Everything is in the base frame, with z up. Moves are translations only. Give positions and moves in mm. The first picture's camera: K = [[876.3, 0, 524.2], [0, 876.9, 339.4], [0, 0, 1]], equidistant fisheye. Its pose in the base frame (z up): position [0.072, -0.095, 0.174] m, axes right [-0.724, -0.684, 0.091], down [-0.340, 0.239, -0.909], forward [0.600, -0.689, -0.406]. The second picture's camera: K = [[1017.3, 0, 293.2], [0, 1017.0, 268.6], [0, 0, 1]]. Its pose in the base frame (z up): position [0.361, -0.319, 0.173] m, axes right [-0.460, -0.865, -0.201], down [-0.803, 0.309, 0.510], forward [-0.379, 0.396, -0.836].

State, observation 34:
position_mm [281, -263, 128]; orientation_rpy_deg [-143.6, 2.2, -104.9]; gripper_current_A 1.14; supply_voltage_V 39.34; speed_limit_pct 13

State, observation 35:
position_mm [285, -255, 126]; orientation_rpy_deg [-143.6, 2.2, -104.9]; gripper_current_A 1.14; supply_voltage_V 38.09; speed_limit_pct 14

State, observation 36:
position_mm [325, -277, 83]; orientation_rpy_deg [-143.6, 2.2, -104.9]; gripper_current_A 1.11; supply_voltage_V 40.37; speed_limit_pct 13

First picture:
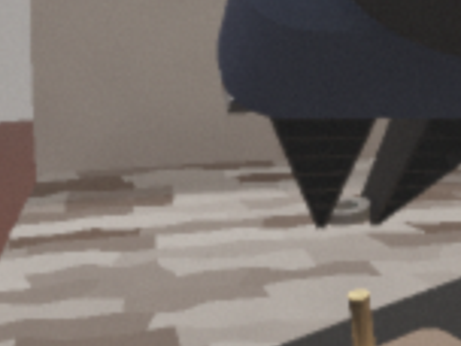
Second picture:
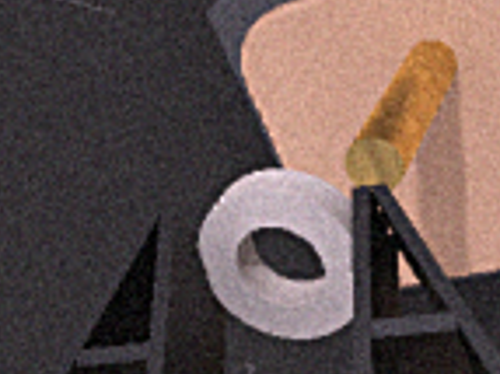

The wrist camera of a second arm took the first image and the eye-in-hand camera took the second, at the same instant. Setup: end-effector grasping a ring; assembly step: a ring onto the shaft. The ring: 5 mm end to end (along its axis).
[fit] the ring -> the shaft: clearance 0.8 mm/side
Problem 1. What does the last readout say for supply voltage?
40.37 V
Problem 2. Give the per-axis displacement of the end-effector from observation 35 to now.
[40, -22, -43]
